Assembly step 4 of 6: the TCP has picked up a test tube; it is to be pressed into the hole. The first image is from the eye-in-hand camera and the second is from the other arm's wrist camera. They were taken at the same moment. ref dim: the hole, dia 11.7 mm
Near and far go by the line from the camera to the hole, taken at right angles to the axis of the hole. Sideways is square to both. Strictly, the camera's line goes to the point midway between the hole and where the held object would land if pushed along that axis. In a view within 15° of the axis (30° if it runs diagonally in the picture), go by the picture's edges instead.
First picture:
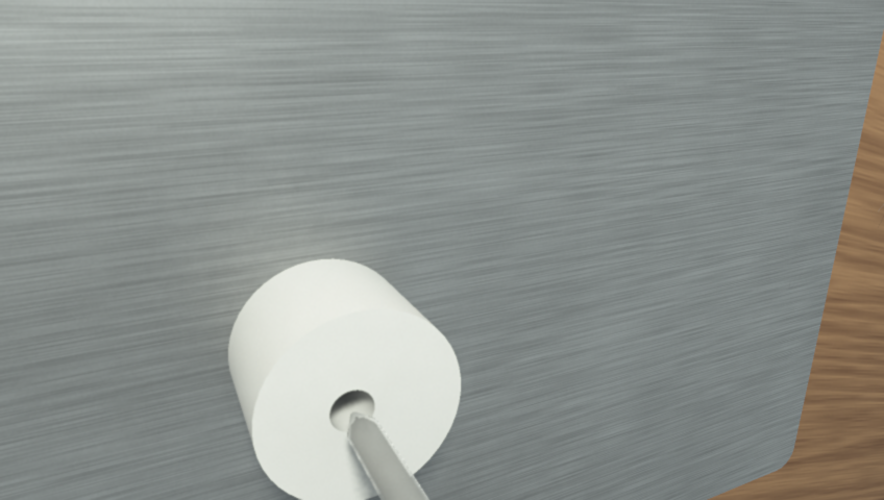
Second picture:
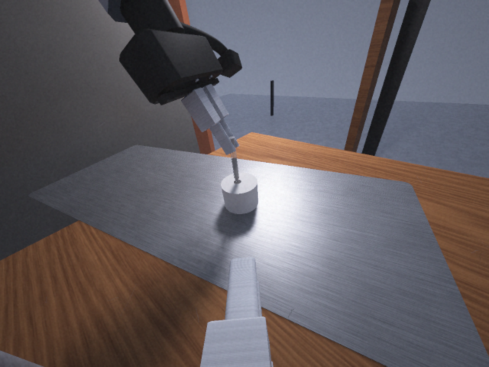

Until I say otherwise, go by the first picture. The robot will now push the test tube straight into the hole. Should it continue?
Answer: Yes. It's lined up and straight, so slide it straight in.

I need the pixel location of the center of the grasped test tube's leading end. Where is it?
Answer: (354, 415)

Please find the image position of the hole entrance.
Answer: (352, 411)

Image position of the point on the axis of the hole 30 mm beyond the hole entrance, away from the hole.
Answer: (397, 486)

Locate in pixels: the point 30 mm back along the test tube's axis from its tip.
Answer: (399, 491)

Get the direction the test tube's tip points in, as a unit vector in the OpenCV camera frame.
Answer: [-0.43, -0.30, 0.85]

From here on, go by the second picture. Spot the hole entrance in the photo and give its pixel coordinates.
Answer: (237, 181)

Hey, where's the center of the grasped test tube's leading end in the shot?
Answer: (237, 182)

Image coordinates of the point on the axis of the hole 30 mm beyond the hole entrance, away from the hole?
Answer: (235, 163)

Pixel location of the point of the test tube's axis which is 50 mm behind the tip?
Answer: (233, 150)

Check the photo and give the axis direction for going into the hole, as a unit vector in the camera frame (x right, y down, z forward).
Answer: [0.09, 0.82, 0.57]

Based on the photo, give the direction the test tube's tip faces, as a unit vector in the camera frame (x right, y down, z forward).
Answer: [0.09, 0.82, 0.57]

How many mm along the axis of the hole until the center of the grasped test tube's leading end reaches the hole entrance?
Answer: 0 mm

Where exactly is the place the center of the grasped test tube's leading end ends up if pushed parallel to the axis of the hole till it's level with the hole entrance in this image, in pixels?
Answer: (237, 182)

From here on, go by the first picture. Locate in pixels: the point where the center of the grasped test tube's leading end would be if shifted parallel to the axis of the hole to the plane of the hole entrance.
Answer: (353, 415)
